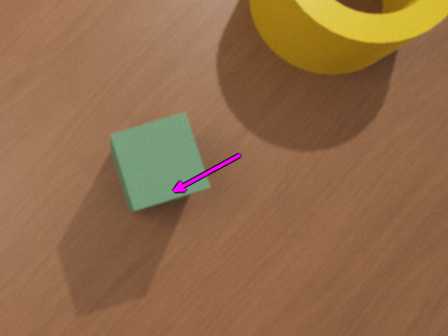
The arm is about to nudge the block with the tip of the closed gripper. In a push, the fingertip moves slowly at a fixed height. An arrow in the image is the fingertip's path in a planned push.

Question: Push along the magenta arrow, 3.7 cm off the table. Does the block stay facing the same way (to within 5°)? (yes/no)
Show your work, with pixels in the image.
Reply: The push goes from (239, 155) to (175, 190).
In the image, it goes mostly left.
The center of mass is at (154, 167).
The push's line passes below the center of mass.
Pushing left, below the center of mass, turns it clockwise.
Answer: no
